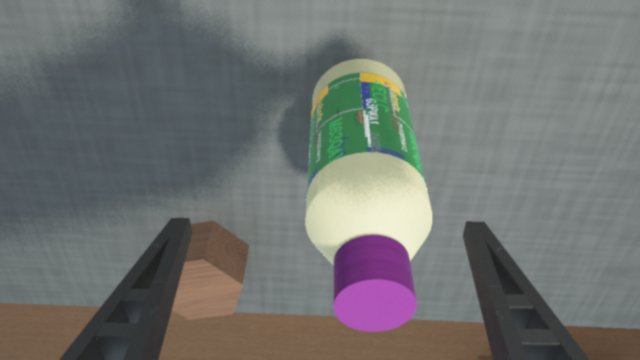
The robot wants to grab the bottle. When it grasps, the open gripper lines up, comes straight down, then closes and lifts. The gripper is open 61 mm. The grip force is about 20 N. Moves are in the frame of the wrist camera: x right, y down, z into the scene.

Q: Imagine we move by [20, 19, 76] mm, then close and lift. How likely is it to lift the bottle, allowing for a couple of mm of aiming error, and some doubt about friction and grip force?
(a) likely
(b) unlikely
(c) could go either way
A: a

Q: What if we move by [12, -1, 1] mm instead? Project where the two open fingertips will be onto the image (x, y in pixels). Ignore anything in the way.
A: [245, 220] and [515, 223]

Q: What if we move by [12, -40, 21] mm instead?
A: [254, 65] and [485, 67]

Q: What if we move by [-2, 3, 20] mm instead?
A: [204, 229] and [436, 232]

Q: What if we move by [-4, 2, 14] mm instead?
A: [187, 228] and [430, 231]

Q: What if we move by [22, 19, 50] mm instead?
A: [298, 271] and [489, 274]

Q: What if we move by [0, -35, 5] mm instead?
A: [196, 71] and [458, 73]
